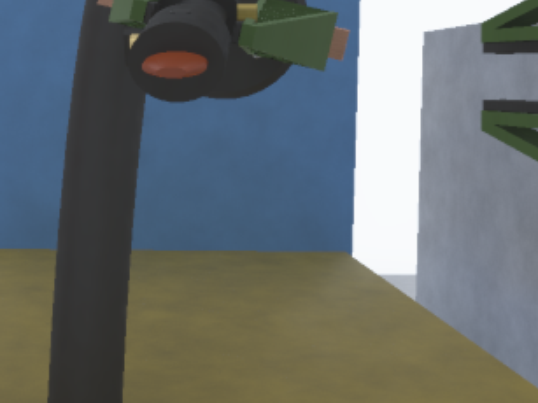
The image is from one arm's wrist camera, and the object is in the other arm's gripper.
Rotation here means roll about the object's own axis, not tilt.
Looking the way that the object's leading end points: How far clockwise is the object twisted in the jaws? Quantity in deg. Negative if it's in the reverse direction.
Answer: 13
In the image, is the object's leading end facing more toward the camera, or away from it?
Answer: toward
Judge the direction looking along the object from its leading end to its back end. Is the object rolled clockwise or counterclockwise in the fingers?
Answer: counterclockwise
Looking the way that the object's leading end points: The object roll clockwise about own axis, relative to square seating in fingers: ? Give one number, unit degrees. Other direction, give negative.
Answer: 13
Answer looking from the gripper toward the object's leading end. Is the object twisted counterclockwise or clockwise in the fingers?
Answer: clockwise
